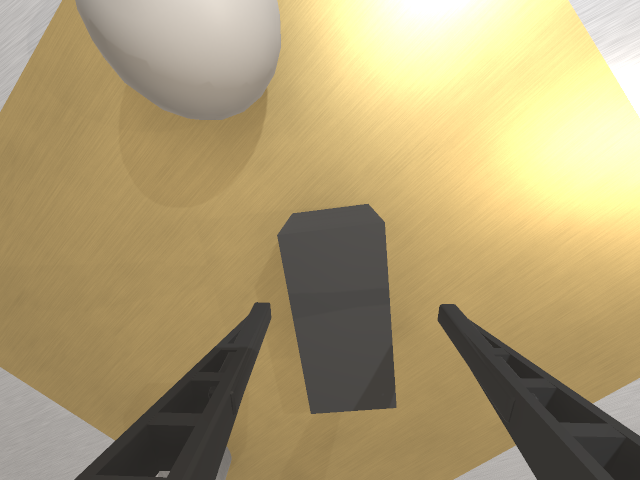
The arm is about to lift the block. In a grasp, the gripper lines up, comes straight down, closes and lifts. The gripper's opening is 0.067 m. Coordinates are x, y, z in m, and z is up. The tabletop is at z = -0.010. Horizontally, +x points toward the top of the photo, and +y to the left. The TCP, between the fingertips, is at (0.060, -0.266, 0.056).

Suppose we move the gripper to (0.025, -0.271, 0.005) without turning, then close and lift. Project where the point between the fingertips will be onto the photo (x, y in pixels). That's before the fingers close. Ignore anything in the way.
(351, 316)

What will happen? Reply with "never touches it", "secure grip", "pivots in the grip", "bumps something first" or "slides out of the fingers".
secure grip

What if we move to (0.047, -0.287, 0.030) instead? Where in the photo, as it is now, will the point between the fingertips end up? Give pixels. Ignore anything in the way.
(387, 306)

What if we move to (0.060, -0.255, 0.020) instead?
(327, 274)
